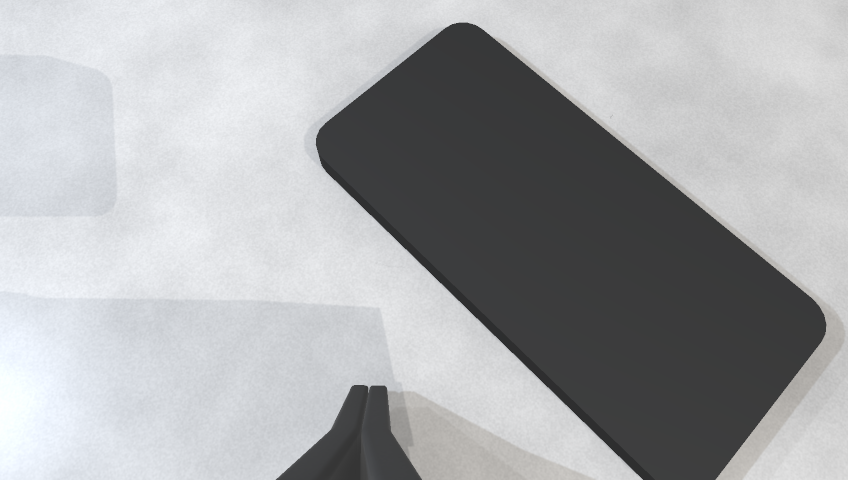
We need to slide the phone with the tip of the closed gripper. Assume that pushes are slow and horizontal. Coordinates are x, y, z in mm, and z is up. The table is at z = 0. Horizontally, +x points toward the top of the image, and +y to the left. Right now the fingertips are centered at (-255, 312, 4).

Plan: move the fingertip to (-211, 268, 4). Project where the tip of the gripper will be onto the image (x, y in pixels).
(521, 266)

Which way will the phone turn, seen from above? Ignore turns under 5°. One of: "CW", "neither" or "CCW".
neither

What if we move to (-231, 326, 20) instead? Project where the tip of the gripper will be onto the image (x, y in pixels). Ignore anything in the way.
(315, 317)
